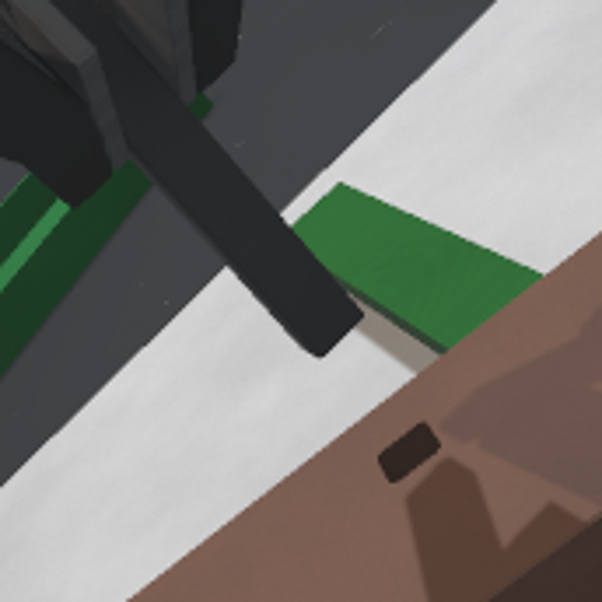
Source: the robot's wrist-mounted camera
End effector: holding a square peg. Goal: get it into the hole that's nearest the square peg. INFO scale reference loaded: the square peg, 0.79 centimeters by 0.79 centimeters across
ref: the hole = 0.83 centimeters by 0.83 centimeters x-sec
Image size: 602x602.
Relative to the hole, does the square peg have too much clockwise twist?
No.
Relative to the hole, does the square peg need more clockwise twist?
Yes.
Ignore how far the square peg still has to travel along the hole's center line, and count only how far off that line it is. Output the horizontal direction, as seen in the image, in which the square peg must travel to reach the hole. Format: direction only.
left
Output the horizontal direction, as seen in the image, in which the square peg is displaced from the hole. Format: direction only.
right
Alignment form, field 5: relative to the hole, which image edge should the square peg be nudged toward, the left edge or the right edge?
Left edge
